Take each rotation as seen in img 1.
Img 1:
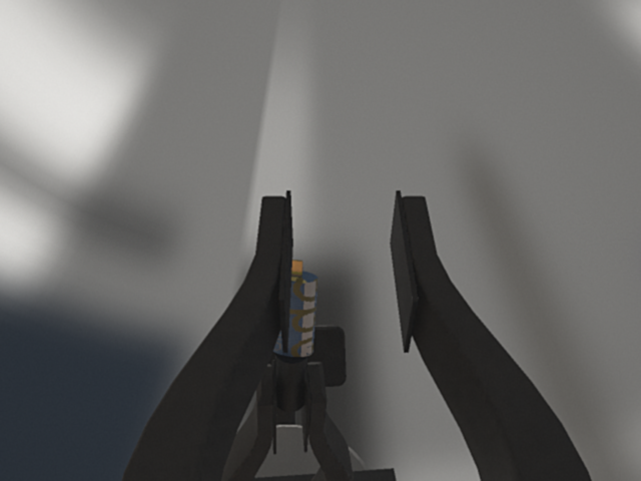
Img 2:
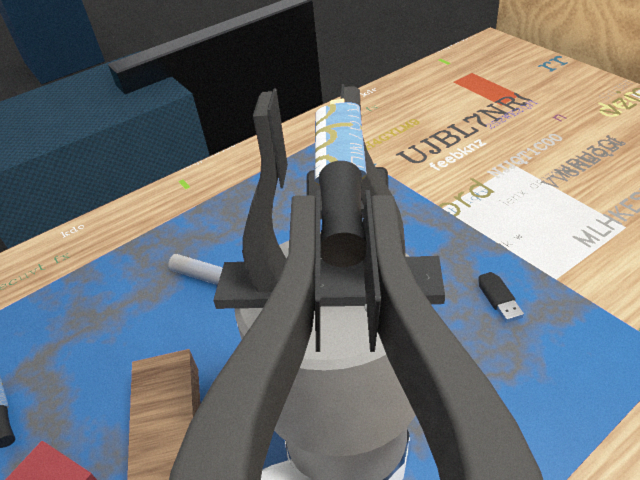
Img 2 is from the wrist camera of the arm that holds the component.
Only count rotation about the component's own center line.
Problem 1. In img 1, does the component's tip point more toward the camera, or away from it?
Toward

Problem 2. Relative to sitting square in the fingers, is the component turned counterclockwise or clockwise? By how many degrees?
Clockwise, 11°
